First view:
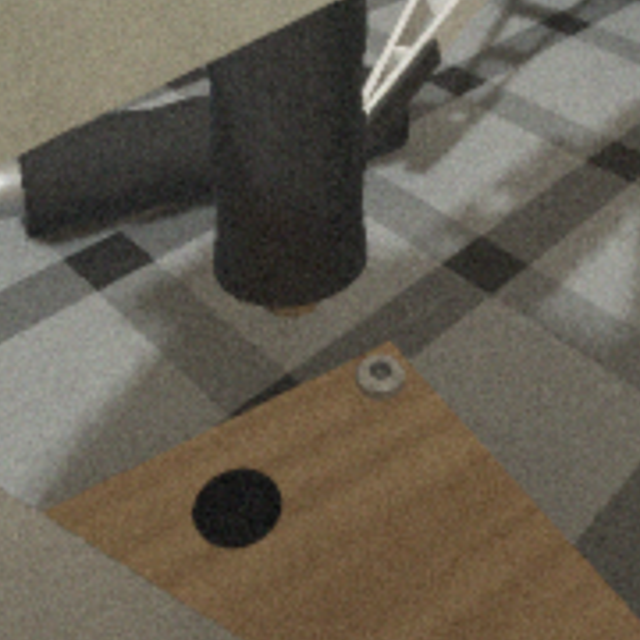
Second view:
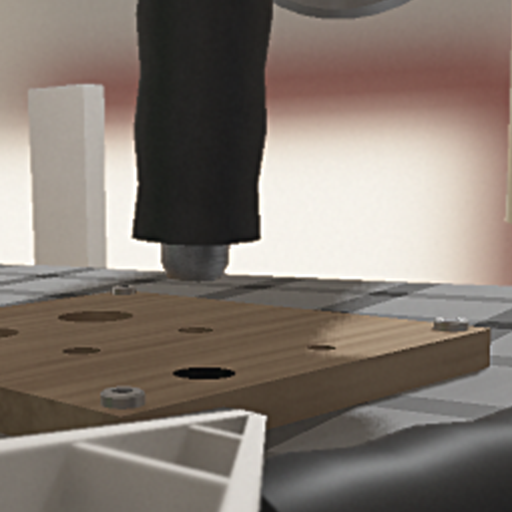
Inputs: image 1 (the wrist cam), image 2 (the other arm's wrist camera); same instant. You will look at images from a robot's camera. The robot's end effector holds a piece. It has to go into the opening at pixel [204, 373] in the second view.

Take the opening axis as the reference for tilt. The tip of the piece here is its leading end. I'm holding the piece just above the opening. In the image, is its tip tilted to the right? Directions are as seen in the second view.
No
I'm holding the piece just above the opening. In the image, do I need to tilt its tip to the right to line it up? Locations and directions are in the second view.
Yes
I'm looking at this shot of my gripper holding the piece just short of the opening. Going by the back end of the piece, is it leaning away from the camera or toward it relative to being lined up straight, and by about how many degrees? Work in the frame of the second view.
Toward the camera, 2°
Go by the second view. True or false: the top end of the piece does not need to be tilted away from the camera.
False
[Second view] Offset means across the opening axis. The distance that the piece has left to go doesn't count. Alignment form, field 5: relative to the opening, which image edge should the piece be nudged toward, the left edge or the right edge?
Right edge
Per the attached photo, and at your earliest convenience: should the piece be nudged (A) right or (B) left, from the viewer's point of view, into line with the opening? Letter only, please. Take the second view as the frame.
A
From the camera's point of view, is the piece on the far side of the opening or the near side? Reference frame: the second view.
The near side
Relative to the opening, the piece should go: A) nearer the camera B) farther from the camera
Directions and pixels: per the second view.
B
